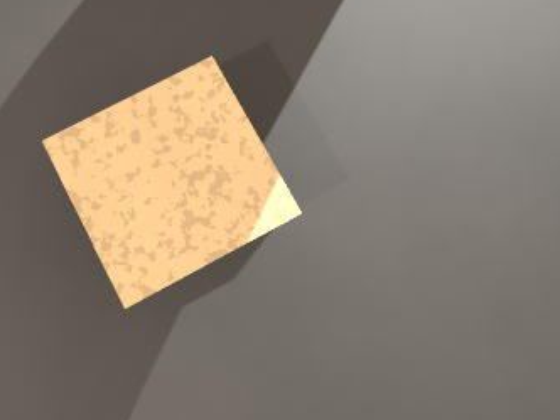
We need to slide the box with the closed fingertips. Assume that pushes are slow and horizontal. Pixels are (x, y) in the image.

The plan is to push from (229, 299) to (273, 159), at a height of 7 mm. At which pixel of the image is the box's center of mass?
(168, 181)

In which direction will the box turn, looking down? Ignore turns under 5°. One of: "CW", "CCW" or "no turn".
CCW
